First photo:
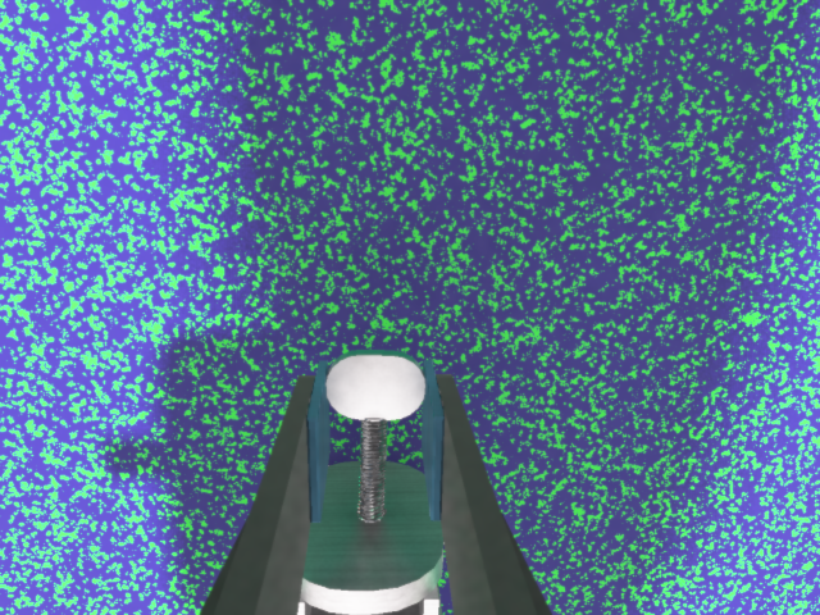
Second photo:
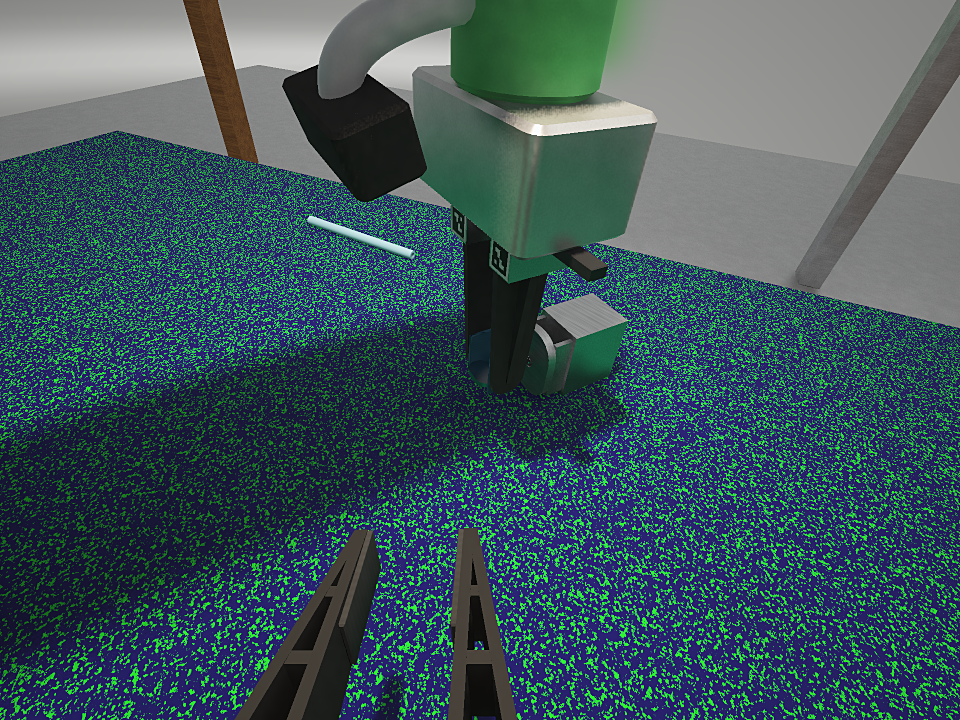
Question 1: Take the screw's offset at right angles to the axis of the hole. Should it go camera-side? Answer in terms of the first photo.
No.

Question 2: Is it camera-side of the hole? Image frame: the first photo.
Yes.

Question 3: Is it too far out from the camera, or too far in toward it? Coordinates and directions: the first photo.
Too far in toward the camera, 2.9 mm.

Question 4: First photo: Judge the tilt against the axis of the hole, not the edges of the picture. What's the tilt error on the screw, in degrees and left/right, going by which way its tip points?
2° left

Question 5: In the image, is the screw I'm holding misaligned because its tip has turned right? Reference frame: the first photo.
No
